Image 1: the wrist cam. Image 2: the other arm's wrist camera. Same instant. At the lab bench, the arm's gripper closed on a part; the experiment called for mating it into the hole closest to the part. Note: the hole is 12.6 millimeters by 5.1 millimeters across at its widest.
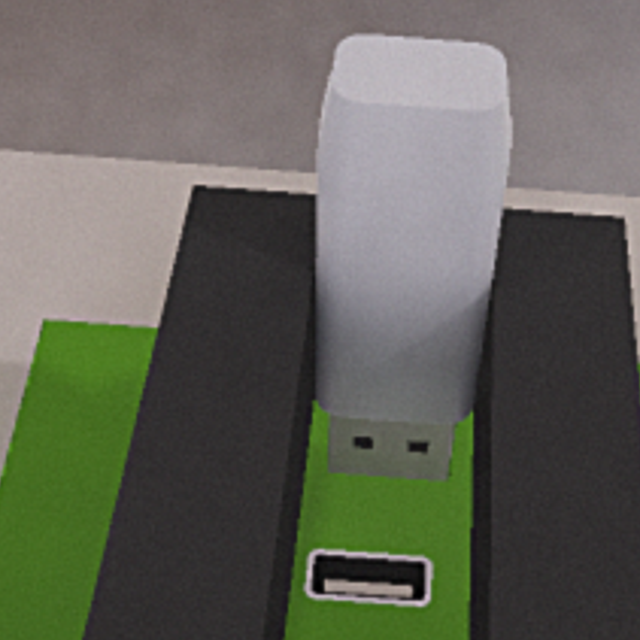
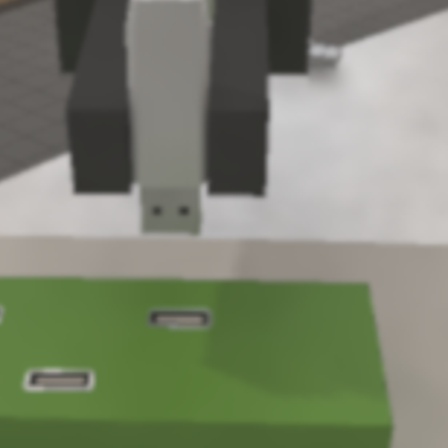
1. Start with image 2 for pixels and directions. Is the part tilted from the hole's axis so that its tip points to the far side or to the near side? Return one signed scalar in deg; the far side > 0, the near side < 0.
-0.1

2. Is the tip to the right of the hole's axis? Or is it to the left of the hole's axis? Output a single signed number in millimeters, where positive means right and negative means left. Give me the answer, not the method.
-1

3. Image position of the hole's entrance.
[179, 318]

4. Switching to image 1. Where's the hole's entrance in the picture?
[369, 577]

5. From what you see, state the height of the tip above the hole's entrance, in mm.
22 mm

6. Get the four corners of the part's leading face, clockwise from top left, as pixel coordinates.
[330, 436], [450, 445], [448, 483], [326, 473]

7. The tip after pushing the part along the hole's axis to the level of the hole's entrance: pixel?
[380, 577]

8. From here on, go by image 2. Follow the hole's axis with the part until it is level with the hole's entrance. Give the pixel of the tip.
[173, 318]

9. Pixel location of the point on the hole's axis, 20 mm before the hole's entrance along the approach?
[178, 239]

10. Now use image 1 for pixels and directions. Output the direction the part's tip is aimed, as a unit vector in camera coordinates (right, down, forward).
[-0.06, 0.65, 0.76]

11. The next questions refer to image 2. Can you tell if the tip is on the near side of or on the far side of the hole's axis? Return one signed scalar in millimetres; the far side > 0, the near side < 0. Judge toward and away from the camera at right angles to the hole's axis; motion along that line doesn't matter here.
0

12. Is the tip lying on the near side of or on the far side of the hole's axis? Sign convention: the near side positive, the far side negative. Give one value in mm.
0

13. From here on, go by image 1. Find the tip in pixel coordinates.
[389, 459]

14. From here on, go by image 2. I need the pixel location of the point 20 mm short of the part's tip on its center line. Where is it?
[169, 141]

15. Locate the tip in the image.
[171, 229]

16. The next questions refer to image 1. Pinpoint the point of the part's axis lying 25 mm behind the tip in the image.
[402, 293]
